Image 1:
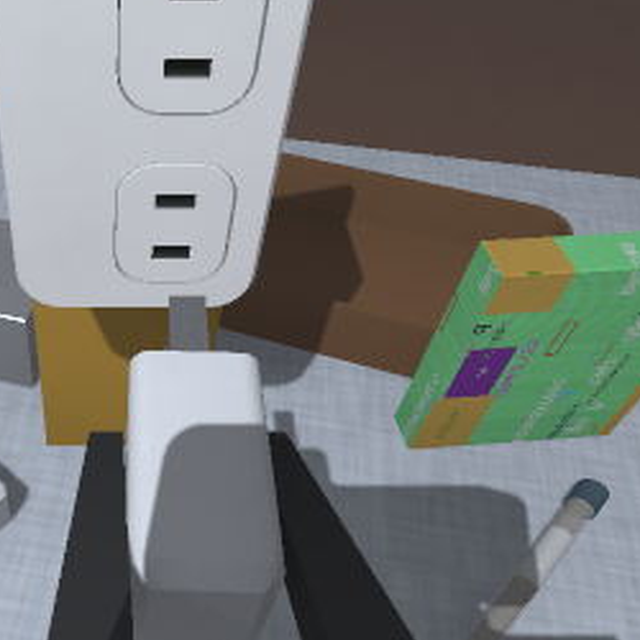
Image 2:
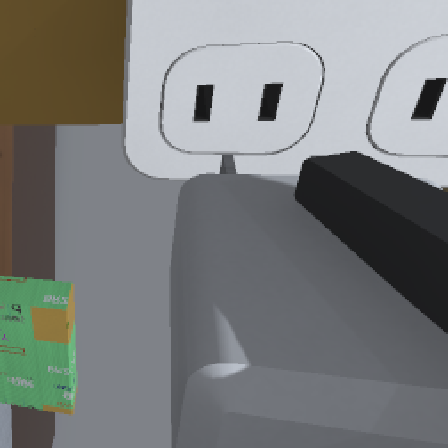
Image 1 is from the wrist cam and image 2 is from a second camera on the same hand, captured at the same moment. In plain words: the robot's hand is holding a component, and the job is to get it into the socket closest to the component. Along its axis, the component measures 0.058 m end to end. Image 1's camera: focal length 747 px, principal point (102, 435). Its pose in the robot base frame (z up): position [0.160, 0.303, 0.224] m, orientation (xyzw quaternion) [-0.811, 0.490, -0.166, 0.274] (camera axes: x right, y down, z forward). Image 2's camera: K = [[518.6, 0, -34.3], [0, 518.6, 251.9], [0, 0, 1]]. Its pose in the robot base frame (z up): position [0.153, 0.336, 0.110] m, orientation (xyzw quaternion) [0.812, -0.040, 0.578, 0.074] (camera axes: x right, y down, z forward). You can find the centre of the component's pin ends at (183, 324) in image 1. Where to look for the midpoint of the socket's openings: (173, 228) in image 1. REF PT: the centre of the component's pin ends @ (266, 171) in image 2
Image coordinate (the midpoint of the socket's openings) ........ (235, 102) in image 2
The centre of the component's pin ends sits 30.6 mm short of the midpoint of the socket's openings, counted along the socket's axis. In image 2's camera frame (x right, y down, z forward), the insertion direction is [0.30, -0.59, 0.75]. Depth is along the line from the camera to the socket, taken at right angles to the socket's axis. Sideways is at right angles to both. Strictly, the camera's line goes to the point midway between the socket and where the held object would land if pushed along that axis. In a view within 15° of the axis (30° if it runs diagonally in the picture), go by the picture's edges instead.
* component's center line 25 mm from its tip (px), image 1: (188, 433)
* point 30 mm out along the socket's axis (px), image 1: (182, 330)
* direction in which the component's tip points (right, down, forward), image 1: [0.04, -0.79, 0.61]
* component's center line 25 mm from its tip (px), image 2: (295, 256)
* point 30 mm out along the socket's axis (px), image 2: (251, 169)
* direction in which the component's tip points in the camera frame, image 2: [0.30, -0.56, 0.77]
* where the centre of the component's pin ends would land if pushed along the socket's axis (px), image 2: (247, 102)
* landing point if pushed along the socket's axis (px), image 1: (173, 219)
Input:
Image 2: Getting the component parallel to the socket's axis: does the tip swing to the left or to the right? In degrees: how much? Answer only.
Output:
1° right
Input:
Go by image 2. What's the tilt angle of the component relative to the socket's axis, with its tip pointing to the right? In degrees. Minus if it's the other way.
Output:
-1
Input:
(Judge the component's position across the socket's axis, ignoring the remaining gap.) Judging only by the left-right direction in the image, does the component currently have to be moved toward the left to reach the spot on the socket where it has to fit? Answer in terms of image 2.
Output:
Yes
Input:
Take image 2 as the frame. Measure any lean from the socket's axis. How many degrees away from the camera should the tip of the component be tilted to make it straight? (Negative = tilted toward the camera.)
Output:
-2°
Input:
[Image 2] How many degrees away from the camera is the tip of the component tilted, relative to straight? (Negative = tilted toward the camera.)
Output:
2°
